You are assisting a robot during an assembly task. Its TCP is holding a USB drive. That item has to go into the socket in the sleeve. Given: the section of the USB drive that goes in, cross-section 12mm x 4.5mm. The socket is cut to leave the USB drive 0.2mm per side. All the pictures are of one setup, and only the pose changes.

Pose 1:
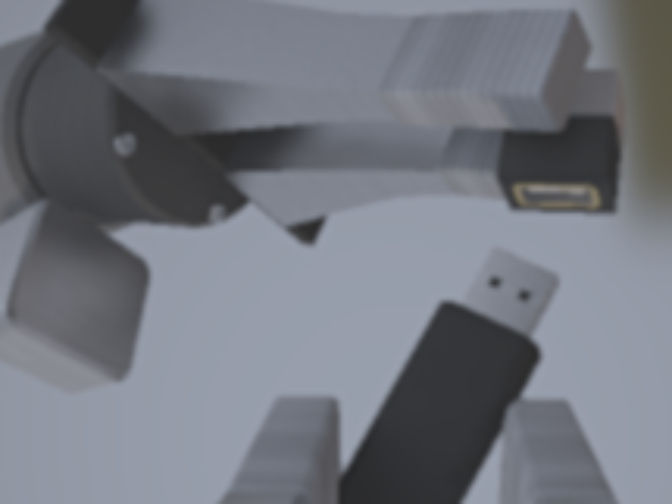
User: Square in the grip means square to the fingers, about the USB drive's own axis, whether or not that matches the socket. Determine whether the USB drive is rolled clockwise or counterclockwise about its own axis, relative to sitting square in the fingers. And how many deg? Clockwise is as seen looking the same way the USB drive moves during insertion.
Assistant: 13° counterclockwise
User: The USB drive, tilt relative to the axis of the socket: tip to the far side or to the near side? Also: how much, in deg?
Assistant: 5° to the near side
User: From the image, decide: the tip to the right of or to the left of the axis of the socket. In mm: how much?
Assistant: 3.2 mm left
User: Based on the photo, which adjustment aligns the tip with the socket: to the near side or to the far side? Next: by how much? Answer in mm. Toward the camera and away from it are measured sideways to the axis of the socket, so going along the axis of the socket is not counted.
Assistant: 1.2 mm to the near side
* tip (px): [526, 265]
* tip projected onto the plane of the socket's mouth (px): [537, 196]
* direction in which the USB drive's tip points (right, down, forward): [0.49, -0.87, 0.07]

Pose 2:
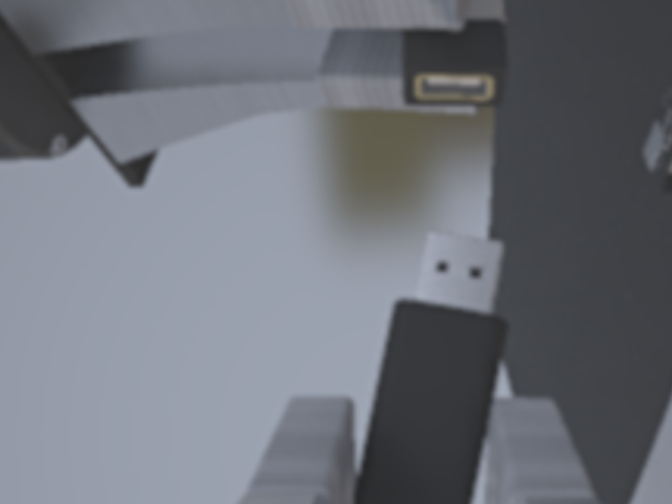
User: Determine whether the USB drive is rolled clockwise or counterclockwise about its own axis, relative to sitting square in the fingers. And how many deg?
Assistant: 7° counterclockwise
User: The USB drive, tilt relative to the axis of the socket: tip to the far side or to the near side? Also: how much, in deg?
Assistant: 14° to the near side
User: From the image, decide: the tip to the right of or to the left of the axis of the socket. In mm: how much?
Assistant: 1.5 mm right
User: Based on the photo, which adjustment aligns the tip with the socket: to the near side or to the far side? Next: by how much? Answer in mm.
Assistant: 2.6 mm to the far side
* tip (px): [466, 239]
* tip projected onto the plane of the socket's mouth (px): [462, 78]
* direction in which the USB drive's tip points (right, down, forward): [0.21, -0.98, 0.01]

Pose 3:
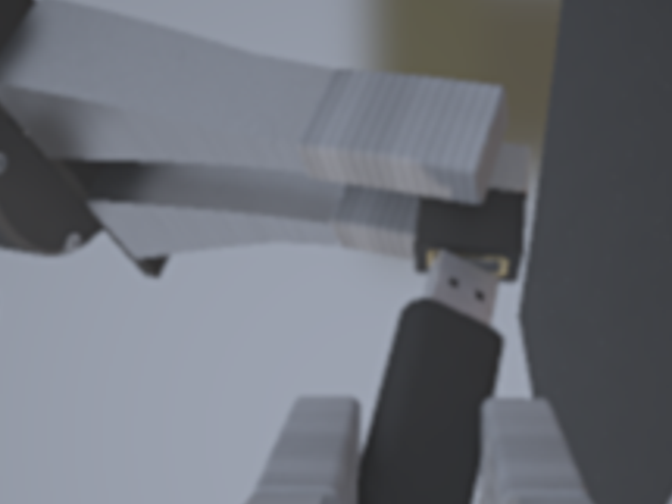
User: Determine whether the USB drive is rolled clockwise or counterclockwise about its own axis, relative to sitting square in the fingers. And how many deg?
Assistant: 27° clockwise
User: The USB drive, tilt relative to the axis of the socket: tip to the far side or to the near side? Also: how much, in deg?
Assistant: 8° to the far side
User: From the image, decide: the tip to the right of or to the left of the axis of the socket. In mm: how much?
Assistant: 0.0 mm
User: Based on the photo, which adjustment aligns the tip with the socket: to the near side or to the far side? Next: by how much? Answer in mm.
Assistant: 0.0 mm
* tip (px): [466, 269]
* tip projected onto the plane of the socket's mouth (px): [466, 263]
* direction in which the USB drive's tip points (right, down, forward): [0.23, -0.89, 0.40]

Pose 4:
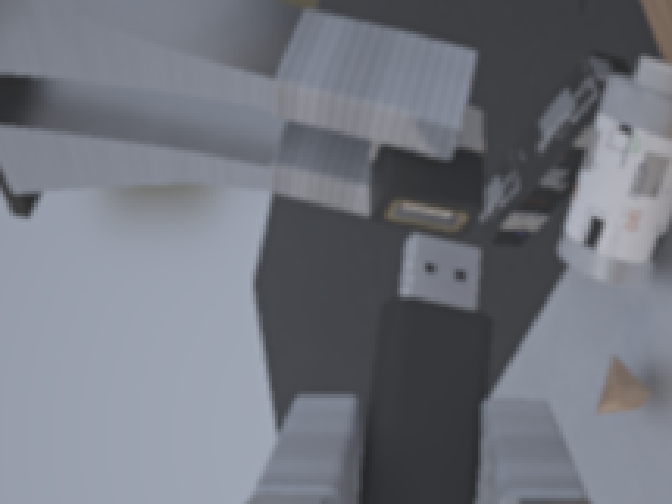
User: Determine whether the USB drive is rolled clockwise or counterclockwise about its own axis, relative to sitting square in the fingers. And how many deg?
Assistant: 20° clockwise
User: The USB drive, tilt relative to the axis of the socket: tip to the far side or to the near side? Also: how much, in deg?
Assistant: 5° to the near side
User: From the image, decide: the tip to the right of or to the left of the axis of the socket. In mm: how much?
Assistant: 3.1 mm right
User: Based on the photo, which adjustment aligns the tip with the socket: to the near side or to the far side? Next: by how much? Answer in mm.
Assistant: 8.1 mm to the far side
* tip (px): [443, 245]
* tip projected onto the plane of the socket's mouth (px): [443, 192]
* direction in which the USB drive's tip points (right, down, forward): [0.11, -0.98, 0.17]

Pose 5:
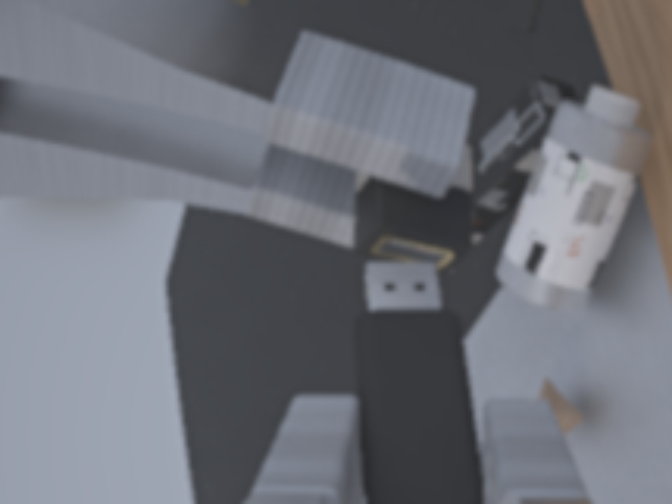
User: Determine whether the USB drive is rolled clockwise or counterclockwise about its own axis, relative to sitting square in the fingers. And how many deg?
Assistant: 7° clockwise
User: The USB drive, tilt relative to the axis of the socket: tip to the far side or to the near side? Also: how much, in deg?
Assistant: 10° to the far side
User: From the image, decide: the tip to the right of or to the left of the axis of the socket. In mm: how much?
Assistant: 2.2 mm left
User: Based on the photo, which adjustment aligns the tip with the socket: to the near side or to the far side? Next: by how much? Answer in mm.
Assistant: 0.1 mm to the near side
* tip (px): [400, 269]
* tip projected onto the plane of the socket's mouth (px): [400, 252]
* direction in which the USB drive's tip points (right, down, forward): [-0.08, -0.90, 0.44]

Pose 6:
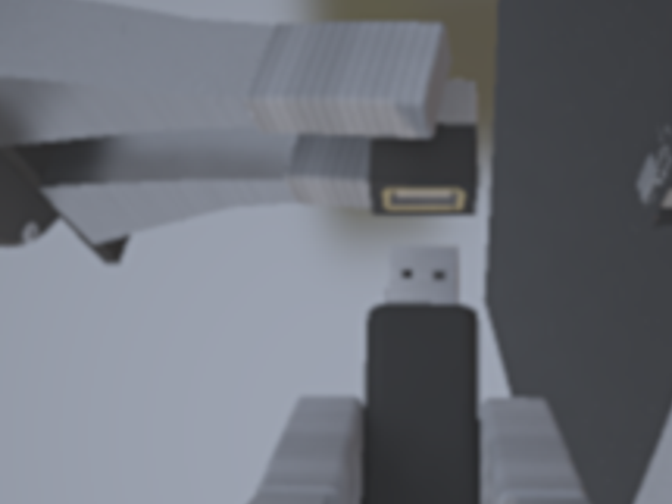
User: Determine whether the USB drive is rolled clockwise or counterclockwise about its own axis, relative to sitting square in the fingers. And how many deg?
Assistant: 0°
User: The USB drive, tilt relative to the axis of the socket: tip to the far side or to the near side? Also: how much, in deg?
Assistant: 0°
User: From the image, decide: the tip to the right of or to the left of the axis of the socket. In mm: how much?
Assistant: 0.0 mm
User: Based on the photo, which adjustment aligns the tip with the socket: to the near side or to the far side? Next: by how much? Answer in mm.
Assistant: 0.0 mm
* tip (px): [423, 251]
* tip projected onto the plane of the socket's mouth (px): [423, 199]
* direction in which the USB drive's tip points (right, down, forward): [0.02, -0.96, 0.27]

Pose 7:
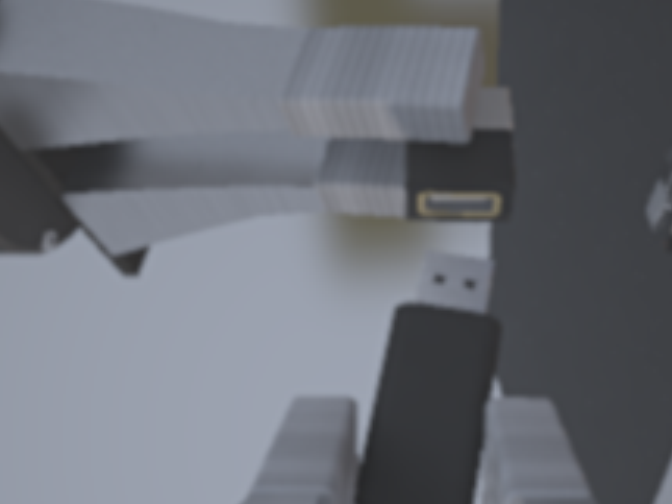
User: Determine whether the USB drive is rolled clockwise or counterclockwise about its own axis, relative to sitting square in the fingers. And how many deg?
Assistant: 0°
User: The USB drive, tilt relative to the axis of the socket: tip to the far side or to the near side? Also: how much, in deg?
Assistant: 2° to the far side
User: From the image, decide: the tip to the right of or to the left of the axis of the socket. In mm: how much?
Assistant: 0.2 mm left
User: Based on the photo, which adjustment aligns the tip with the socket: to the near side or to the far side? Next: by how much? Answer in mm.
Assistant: 3.9 mm to the near side
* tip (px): [459, 261]
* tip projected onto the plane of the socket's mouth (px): [458, 216]
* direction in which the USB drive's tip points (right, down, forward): [0.19, -0.92, 0.34]

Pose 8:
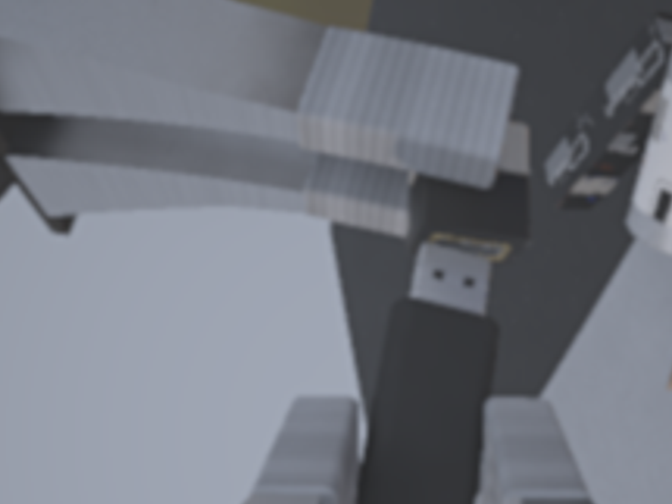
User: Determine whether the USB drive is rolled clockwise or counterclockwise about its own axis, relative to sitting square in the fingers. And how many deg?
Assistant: 13° clockwise
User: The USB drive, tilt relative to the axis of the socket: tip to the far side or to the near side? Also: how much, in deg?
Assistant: 7° to the far side
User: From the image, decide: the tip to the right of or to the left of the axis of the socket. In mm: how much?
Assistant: 2.2 mm left
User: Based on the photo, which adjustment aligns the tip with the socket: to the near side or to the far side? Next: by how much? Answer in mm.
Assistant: 1.0 mm to the near side
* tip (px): [454, 255]
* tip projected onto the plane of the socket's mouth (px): [454, 249]
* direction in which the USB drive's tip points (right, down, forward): [0.17, -0.94, 0.29]
